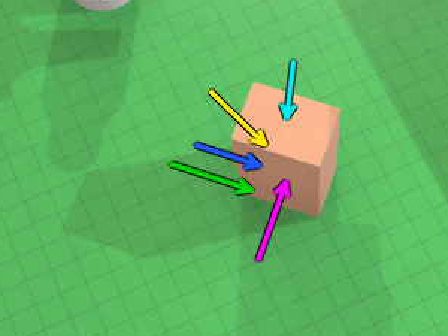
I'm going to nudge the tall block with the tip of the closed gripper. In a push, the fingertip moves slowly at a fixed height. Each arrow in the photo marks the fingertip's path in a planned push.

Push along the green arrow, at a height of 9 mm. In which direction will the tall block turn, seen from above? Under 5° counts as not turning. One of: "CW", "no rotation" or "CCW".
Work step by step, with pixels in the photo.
The push goes from [171, 164] to [250, 189].
In the photo, it goes mostly right.
The center of mass is at [287, 153]. Projected to the push's height, it's at [289, 174].
The push's line passes below the center of mass.
Pushing right, below the center of mass, turns it counterclockwise.
Answer: CCW
